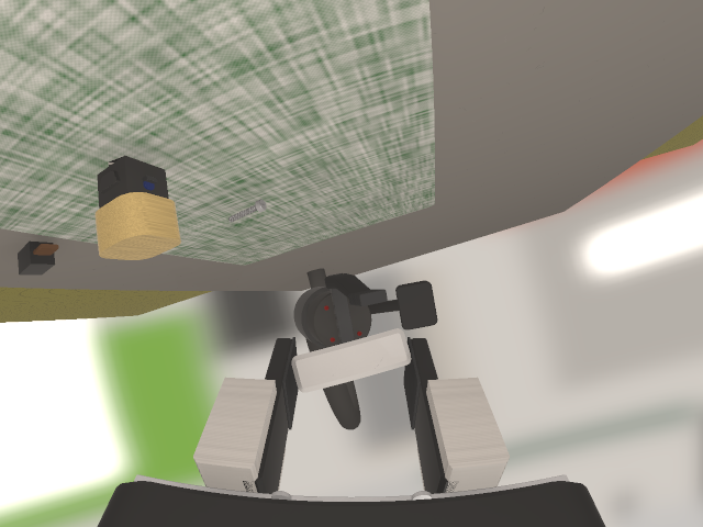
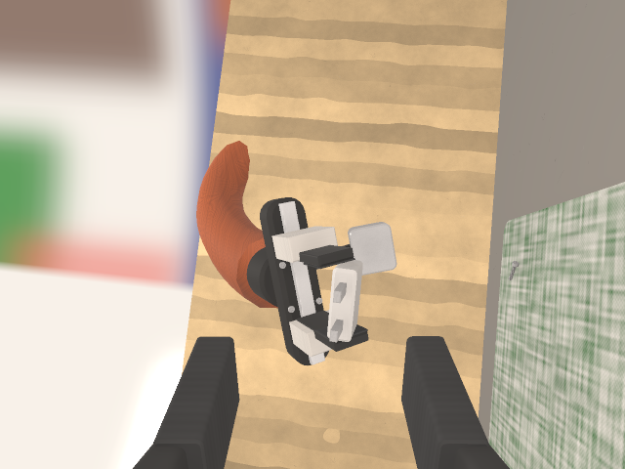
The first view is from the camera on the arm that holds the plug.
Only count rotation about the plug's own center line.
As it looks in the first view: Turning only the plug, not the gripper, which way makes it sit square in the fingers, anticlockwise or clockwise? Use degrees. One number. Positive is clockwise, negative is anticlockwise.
15

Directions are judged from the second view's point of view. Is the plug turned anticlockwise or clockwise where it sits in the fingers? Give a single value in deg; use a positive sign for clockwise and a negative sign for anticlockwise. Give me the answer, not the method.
15
